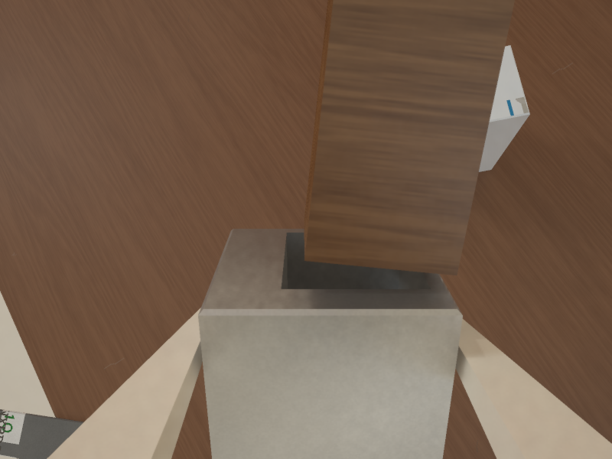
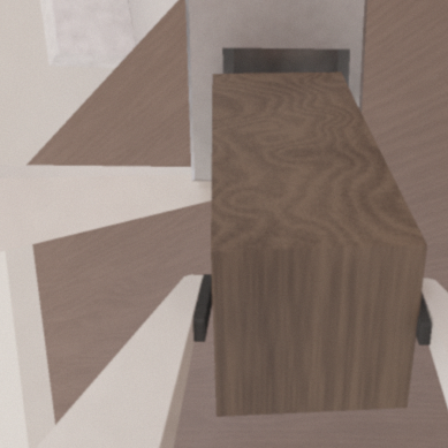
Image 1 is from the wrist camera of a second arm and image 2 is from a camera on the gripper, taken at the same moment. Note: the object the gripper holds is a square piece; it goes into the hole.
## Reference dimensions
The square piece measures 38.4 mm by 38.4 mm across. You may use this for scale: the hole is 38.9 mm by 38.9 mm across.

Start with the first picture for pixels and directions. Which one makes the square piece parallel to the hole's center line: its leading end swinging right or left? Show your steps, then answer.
Leading end at (370, 243)
50 mm back along its center line: (398, 60)
If it were straight, that would be at (380, 59)
The difference has a component of 18.5 px right
At about 4.0 px/mm, that's 18.5 / 4.0 = 4.6 mm
Its tail end leans asin(4.6 / 50) = 5° that way, so its leading end points left
=> right
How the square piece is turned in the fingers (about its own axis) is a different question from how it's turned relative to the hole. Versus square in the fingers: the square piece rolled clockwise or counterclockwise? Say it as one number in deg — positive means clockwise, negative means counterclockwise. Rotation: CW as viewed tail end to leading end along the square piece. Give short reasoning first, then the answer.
Across its leading end, its midline runs from (304, 237) to (436, 250)
Square in the fingers, that would run from (304, 237) to (436, 250)
So it's rolled about 0°
=> 0
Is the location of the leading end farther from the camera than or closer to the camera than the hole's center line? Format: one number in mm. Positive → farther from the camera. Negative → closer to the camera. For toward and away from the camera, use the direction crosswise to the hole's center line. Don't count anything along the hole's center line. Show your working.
The first picture: leading end at (370, 243), hole at (349, 257)
The second picture: leading end at (276, 132), hole at (285, 110)
Let g be the gap along the axis, d the offset away from the first picture's camera, and s the offset to the right in the first picture
s ≈ 5.9 mm
In the first picture it looks 4.1 mm out along the axis: 0.91 g + 0.42 d - 0.01 s = 4.1
In the second picture it looks -2.8 mm across the axis (right is positive): 0.99 d - 0.13 s = -2.8
Solving: g = 5.5 mm, d = -2.1 mm
=> -2.1
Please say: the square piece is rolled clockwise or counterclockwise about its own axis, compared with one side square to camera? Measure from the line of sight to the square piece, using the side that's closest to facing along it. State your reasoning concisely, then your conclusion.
Across its leading end, its midline runs from (304, 237) to (436, 250)
Square to the camera, that would run from (305, 233) to (438, 254)
So it's rolled about 10° counterclockwise
=> counterclockwise
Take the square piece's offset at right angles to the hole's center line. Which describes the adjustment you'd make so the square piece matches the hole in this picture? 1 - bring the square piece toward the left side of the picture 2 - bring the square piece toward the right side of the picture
1
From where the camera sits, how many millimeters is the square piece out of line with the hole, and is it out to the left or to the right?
5.9 mm, to the right
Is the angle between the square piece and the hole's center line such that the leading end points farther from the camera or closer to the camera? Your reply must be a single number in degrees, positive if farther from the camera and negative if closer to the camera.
-6
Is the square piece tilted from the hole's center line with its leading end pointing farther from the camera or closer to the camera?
closer
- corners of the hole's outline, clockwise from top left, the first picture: (286, 232), (402, 232), (430, 289), (281, 289)
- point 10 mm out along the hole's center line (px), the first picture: (350, 226)
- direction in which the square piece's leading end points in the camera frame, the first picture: [-0.10, 0.95, 0.29]
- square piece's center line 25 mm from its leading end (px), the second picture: (283, 167)
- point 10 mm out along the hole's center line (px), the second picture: (285, 119)
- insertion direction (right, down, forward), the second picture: [0.01, -0.35, 0.94]
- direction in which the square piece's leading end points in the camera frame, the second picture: [-0.08, -0.45, 0.89]
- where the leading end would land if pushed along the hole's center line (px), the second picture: (276, 127)
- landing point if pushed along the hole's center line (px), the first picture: (369, 261)
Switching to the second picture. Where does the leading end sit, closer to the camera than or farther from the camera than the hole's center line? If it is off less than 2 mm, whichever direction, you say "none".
farther
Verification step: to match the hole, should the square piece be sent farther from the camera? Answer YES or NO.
NO
